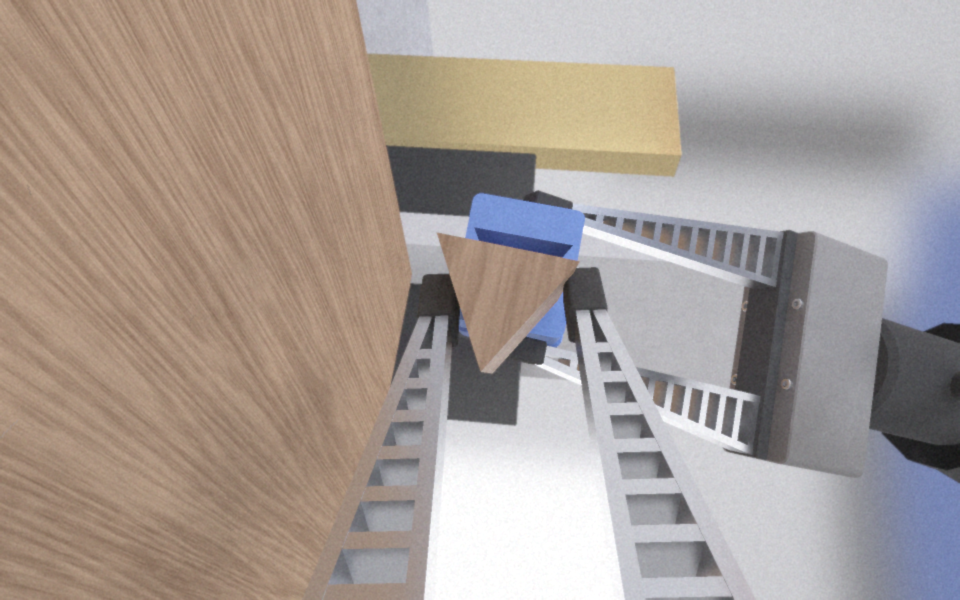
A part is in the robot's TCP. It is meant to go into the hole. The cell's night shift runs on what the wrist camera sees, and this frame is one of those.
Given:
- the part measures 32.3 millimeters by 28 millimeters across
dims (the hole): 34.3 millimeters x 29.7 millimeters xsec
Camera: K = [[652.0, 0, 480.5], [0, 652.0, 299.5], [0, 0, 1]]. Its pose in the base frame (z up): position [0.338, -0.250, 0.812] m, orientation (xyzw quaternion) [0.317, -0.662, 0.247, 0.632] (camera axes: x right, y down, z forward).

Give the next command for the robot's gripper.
Shift the part 4.8 mm right and 18.6 mm up in the image. Then push it straight in.
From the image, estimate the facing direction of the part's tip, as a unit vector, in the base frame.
[-0.76, -0.65, -0.02]
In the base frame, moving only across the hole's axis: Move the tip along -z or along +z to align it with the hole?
+z
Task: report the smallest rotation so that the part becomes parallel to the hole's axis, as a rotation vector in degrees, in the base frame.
[0, 0, -1]
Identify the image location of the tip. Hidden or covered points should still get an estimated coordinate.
(504, 318)
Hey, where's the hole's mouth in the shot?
(518, 264)
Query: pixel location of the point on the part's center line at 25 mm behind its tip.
(502, 310)
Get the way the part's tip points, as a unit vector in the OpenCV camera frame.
[0.05, 0.12, 0.99]
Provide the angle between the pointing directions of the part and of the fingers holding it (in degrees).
45
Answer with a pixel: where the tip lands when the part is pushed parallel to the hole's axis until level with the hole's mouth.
(504, 318)
